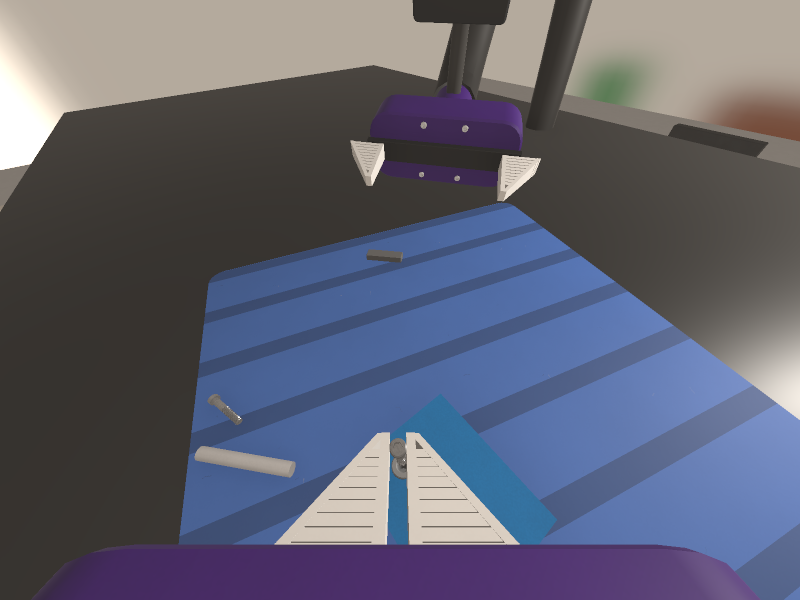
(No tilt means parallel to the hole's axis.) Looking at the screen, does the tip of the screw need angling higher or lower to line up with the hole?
Lower
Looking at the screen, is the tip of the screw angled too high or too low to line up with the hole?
Too high
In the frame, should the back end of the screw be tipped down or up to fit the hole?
up
